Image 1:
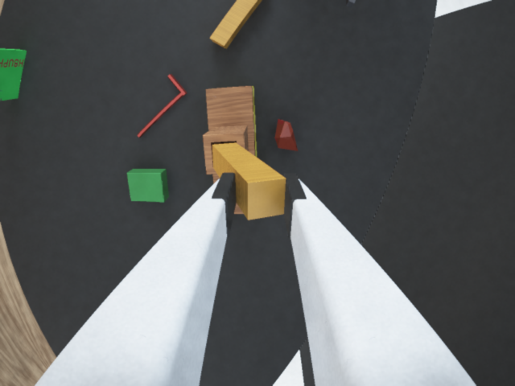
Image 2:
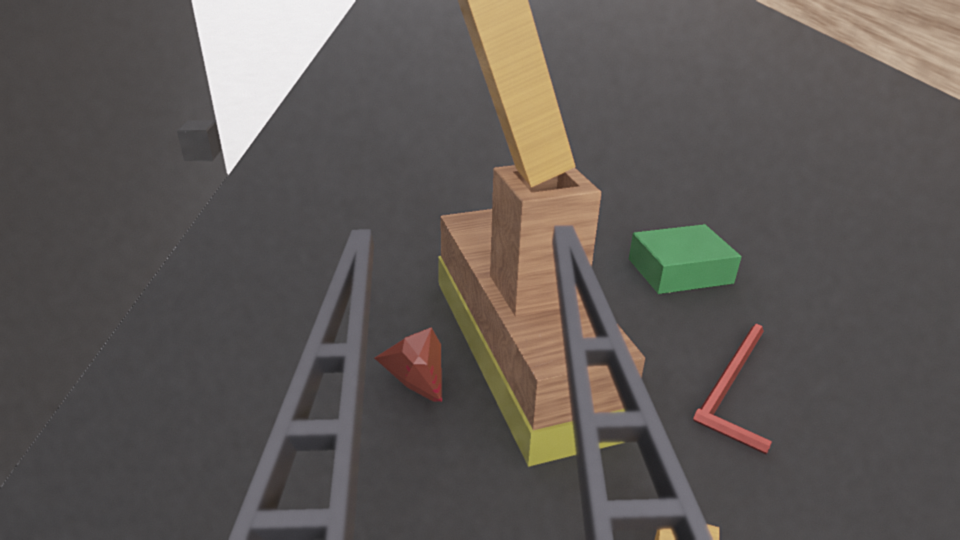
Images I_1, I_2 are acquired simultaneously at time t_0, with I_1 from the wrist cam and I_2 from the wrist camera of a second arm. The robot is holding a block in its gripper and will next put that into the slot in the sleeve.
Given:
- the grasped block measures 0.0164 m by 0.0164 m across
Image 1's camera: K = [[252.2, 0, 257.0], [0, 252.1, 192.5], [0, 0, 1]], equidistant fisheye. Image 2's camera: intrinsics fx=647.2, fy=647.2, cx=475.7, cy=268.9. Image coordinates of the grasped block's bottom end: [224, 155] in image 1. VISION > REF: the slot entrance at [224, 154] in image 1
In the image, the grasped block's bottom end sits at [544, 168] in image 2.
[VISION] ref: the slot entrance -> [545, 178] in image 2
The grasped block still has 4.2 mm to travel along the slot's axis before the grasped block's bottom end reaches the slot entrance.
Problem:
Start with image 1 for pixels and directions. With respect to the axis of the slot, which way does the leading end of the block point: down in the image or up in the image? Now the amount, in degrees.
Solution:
Up, 1 deg
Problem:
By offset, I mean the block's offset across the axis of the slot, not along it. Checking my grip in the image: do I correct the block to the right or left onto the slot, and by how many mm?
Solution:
Left, 0.7 mm
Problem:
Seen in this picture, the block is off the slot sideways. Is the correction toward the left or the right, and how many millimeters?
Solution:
Toward the left, 0.7 mm
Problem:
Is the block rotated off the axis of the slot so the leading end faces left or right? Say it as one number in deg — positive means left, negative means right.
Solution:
+21
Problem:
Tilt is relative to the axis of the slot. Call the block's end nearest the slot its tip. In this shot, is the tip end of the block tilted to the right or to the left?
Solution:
It's tilted to the left.
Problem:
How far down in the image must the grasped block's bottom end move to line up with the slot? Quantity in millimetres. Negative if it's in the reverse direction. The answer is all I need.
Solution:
+0.1
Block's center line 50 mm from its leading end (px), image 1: [246, 178]
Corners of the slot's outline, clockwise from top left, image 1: [210, 142], [236, 140], [238, 166], [213, 167]
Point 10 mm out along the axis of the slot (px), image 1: [222, 157]
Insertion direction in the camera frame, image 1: [0.01, -0.37, 0.93]
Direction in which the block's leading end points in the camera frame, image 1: [-0.34, -0.37, 0.86]
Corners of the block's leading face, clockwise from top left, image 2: [516, 168], [557, 149], [575, 167], [531, 187]
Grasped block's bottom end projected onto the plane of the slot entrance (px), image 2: [544, 179]
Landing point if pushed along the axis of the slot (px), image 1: [225, 154]
